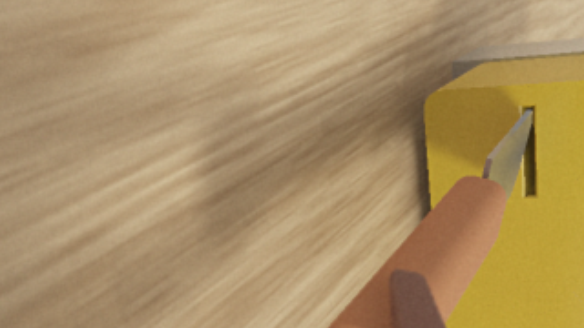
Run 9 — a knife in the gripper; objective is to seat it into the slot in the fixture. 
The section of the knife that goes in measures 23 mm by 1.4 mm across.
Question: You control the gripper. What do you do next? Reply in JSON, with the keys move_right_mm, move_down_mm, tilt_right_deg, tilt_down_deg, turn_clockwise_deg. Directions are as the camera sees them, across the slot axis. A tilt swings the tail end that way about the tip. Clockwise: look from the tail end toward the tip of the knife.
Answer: {"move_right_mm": 1.1, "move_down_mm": 2.1, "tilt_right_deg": -2, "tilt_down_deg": 0, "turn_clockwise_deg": -16}
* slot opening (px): [528, 152]
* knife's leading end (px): [524, 146]
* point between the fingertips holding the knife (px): [390, 325]
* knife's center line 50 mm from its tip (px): [483, 201]
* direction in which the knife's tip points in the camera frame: [0.38, -0.43, 0.82]
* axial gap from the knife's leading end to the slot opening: 1.7 mm
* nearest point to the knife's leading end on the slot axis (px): [527, 154]
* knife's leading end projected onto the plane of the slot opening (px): [525, 144]
